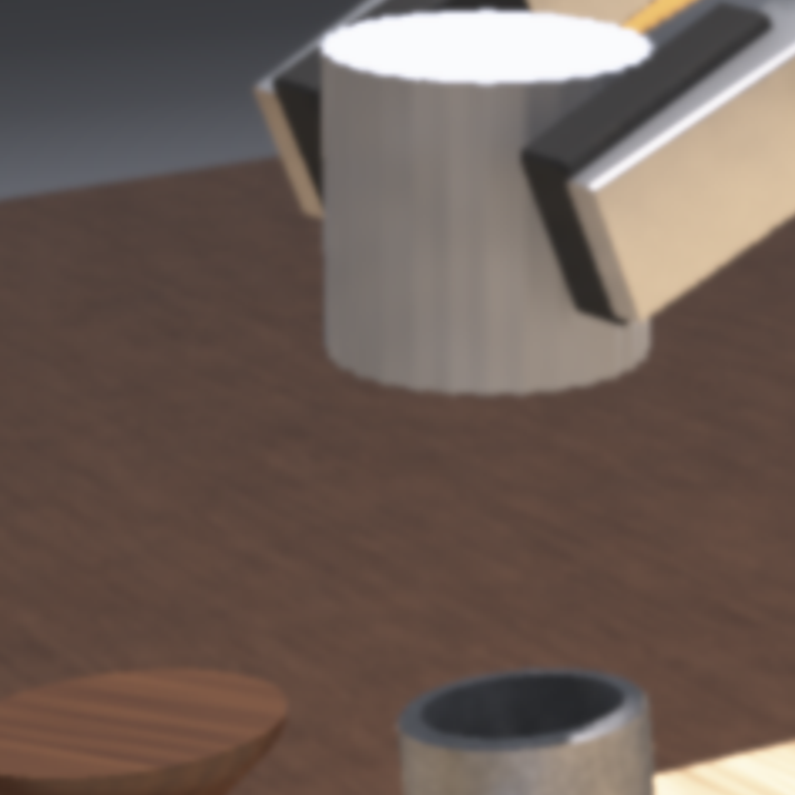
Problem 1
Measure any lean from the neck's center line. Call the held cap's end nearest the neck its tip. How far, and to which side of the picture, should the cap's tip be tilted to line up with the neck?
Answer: 5° to the right
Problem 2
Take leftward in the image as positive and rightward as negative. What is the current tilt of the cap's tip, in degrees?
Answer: 5°
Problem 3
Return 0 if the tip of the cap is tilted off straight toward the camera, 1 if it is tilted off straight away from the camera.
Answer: 1
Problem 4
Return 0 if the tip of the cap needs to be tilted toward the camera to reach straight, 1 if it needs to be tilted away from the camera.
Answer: 0
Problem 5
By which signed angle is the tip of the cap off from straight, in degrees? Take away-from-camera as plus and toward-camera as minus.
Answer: +4°
